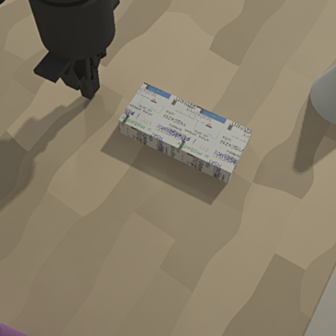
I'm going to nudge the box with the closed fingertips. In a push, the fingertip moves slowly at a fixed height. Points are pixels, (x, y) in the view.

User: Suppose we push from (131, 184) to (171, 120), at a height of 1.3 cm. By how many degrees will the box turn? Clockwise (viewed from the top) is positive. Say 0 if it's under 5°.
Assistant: 29

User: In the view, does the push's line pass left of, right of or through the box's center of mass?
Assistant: Left of it

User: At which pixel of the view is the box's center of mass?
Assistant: (184, 131)

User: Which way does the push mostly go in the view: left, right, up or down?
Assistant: up
